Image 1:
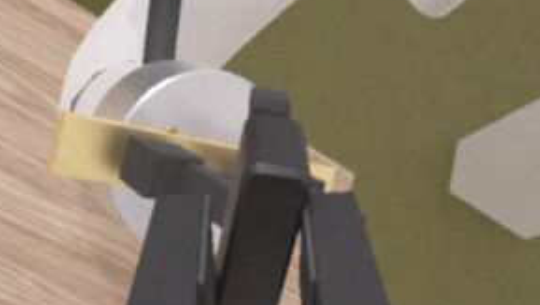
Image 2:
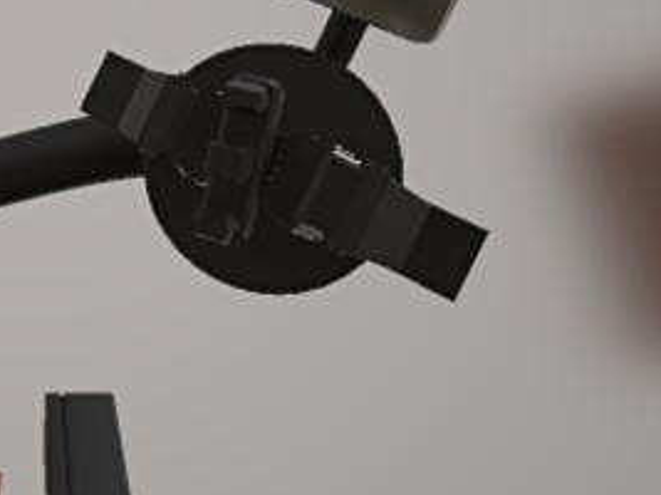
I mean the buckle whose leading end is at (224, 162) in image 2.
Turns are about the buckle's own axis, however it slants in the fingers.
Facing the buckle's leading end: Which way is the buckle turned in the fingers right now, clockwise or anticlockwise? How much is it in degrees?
Anticlockwise, 12.0°
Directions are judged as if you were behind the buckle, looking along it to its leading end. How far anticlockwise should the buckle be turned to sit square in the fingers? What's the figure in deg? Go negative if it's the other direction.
12.0
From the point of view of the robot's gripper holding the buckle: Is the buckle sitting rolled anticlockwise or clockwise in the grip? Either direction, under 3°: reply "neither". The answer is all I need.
Clockwise
